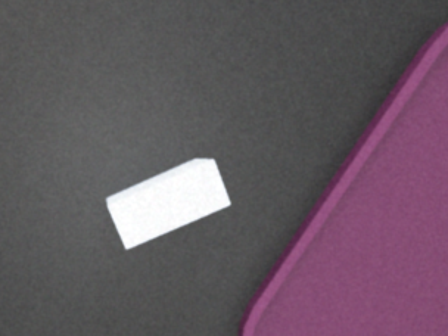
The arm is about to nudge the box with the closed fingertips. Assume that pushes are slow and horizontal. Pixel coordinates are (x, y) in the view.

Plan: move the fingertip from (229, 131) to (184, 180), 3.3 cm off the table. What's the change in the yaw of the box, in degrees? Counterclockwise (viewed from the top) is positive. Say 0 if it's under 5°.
0
